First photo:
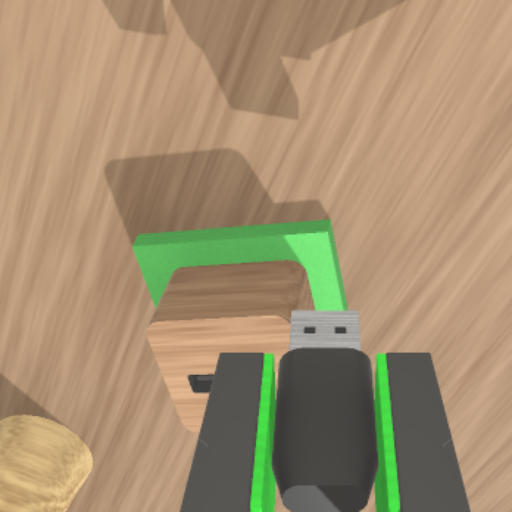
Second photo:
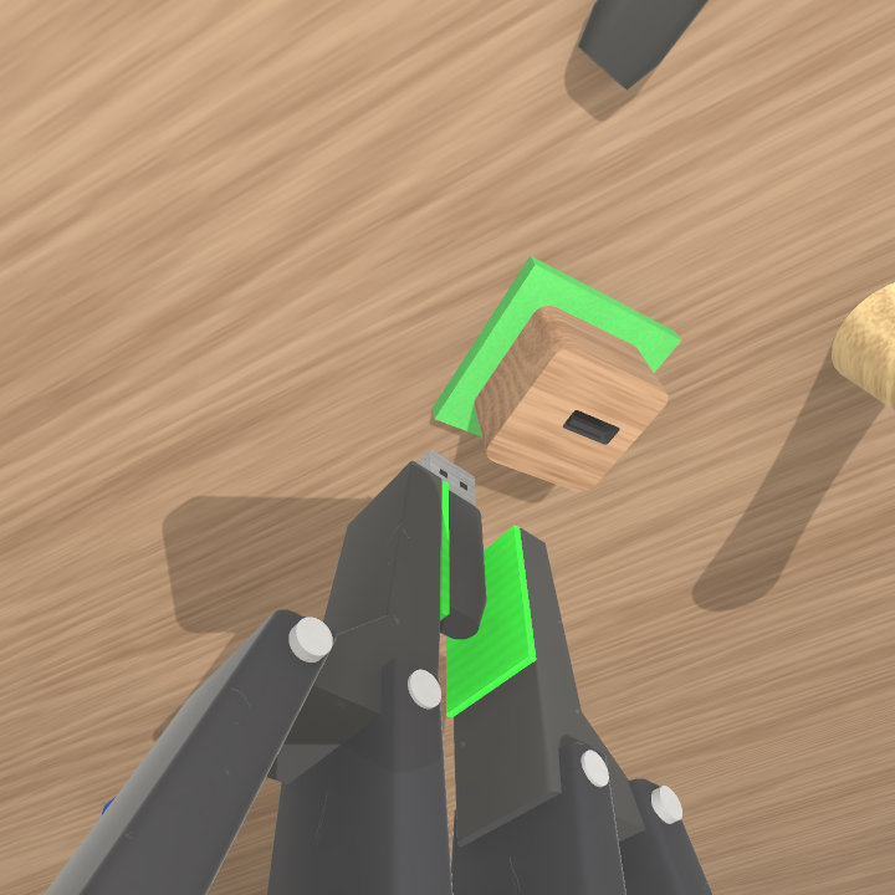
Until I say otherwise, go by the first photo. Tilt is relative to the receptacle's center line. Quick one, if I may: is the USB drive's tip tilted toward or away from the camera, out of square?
Away

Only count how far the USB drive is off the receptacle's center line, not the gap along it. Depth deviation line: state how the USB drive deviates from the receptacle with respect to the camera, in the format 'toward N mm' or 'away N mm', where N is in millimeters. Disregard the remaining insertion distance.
toward 28.4 mm

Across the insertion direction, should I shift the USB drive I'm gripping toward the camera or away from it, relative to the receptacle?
I should shift it away from the camera.

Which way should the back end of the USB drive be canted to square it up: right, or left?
It should be canted left.

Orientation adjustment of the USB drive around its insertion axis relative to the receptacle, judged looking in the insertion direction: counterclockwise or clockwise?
counterclockwise

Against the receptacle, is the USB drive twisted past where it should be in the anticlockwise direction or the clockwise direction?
clockwise

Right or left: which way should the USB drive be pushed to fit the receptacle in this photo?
It should be pushed to the left.

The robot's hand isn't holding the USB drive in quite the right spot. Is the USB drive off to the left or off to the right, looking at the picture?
It's off to the right.
